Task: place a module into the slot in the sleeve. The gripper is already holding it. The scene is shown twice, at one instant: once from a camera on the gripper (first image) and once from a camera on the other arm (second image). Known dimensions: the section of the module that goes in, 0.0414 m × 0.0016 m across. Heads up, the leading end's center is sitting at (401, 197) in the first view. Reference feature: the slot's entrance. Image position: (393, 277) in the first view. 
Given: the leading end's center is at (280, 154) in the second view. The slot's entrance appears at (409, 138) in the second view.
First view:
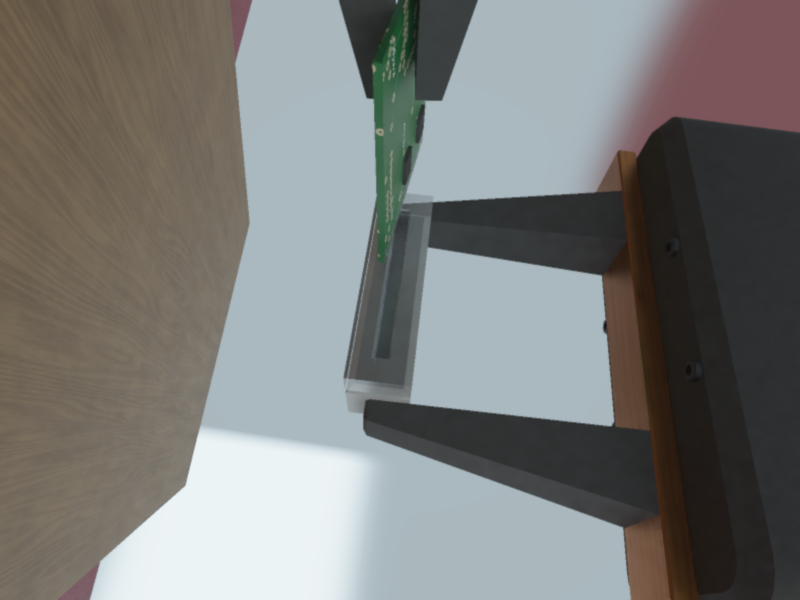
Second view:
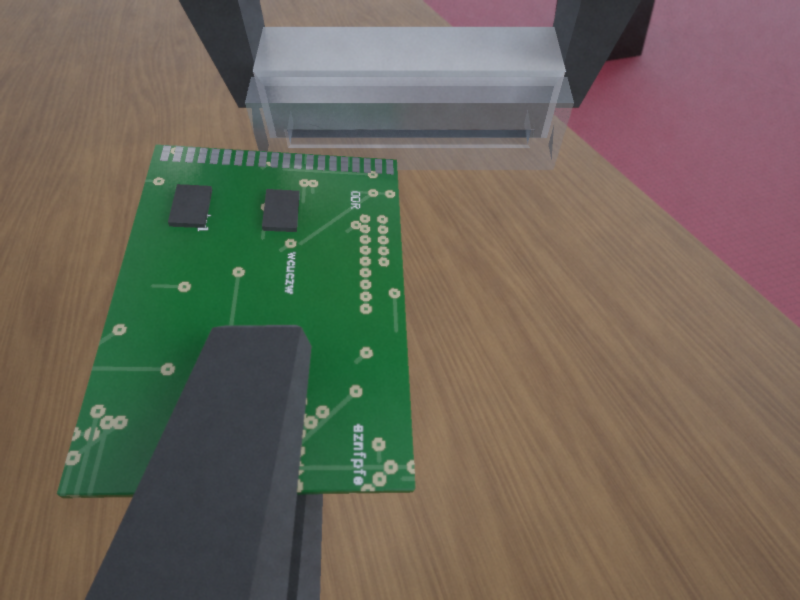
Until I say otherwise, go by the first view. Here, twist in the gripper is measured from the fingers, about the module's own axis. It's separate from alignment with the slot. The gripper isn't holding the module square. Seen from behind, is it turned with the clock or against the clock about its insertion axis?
It's turned with the clock.

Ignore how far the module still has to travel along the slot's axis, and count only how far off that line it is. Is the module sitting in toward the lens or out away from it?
out

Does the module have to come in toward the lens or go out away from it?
in

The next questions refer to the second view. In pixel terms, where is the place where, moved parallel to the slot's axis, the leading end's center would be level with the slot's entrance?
(282, 141)

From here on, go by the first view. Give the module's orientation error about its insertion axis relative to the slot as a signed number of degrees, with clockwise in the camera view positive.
7°

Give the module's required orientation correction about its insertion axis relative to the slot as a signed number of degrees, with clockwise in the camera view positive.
-7°

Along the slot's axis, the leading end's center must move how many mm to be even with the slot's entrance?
3 mm

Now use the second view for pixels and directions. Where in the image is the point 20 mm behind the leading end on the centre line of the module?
(270, 244)

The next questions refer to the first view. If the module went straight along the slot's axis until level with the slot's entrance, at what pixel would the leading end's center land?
(401, 206)

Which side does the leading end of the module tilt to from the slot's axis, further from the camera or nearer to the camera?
further

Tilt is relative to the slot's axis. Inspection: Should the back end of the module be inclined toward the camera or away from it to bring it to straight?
The back end should be inclined 3° away from the camera.

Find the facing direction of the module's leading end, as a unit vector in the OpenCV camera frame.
[-0.03, 0.48, 0.88]

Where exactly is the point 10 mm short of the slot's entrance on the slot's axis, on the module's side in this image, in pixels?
(393, 254)

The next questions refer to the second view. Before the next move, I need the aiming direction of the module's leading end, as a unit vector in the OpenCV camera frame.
[-0.05, -0.84, 0.54]

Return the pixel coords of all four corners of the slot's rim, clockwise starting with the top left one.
(286, 131), (531, 131), (528, 146), (290, 146)

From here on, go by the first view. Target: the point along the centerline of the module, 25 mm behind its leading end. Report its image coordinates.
(404, 126)
